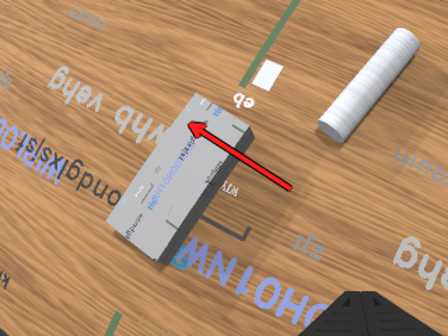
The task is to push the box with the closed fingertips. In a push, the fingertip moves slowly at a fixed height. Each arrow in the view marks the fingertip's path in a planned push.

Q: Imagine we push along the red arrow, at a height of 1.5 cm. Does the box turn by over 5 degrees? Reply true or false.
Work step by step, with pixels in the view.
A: The push goes from (289, 188) to (191, 124).
In the view, it goes mostly left.
The center of mass is at (180, 178).
The push's line passes above the center of mass.
Pushing left, above the center of mass, turns it counterclockwise.
Answer: true
